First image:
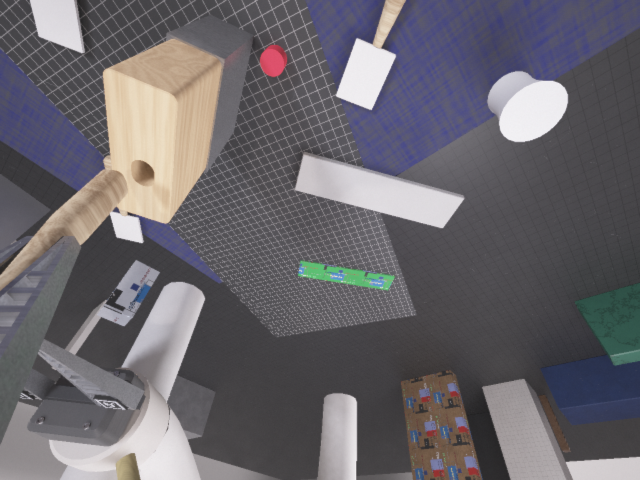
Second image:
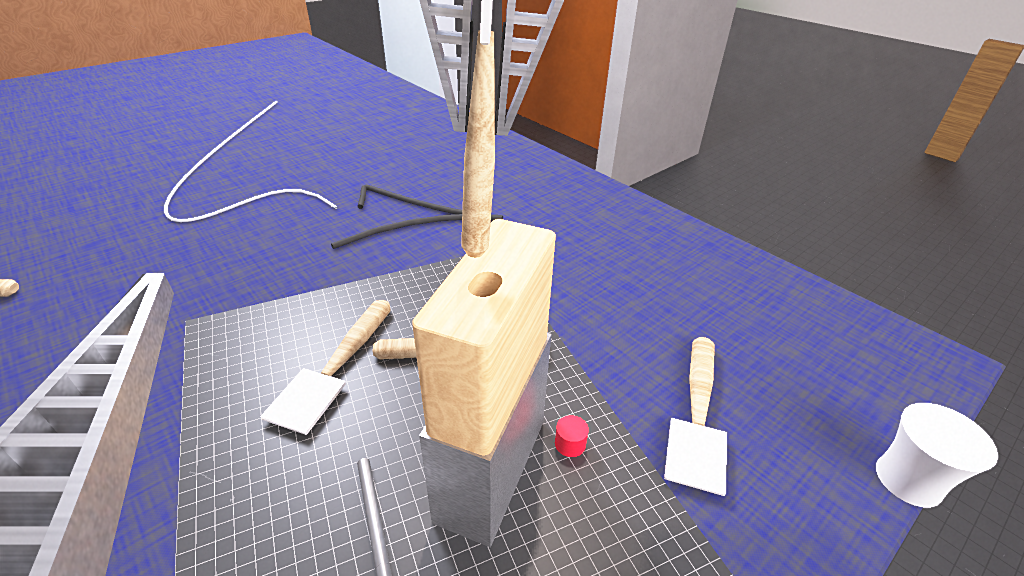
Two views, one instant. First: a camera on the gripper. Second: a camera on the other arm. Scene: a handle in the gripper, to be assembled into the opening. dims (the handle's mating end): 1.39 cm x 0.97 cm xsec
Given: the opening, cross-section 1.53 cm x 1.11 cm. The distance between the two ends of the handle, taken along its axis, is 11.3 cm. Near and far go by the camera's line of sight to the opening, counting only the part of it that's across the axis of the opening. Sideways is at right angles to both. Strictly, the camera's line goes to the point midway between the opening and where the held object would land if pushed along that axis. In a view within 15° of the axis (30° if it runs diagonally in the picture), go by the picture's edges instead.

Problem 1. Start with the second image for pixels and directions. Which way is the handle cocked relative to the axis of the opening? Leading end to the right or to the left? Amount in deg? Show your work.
Leading end at [474, 251]
50 mm back along its center line: [482, 113]
If it were straight, that would be at [471, 114]
The difference has a component of 10.6 px to the right
At about 3.32 px/mm, that's 10.6 / 3.32 = 3.2 mm
Its tail end leans asin(3.2 / 50) = 4° that way, so its leading end points to the left
=> Left, 4 degrees
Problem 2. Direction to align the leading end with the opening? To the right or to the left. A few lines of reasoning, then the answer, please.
Leading end at [474, 251], opening at [485, 283]
Gap along the axis ≈ 11.7 mm
Pushed straight in, it lands at [475, 277]
Its miss has a component of 9.7 px to the left
Scale that way ≈ 2.7 px/mm
Offset = 9.7 / 2.7 = 3.6 mm
=> Right
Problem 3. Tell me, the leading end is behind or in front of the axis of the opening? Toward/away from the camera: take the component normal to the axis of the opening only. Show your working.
The second image: leading end at [474, 251], opening at [485, 283]
The first image: leading end at [118, 178], opening at [142, 173]
Let g be the gap along the axis, d the offset away from the second image's camera, and s the offset to the right in the second image
s ≈ -3.6 mm
In the second image it looks 11.8 mm out along the axis: 0.78 g + 0.62 d + 0.01 s = 11.8
In the first image it looks 8.5 mm out along the axis: 0.7 g - 0.42 d - 0.58 s = 8.5
Solving: g = 11.7 mm, d = 4.3 mm
=> Behind
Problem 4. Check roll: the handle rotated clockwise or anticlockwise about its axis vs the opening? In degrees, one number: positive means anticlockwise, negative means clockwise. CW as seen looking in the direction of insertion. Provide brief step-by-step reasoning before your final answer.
Across its leading end, its midline runs from [466, 250] to [483, 251]
Matched to the opening, that would run from [467, 249] to [482, 253]
So it's rolled about 22° anticlockwise
=> 22
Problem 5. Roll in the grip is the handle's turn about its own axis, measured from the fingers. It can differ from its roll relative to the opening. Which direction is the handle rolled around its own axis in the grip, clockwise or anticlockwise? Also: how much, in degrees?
0 degrees
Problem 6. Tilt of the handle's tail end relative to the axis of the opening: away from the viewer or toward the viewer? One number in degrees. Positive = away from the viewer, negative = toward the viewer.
2
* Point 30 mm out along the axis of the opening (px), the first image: [107, 210]
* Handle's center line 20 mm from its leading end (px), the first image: [94, 203]
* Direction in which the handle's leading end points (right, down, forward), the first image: [0.02, -0.67, 0.75]
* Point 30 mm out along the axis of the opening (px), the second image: [484, 213]
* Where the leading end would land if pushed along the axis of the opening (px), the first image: [132, 166]
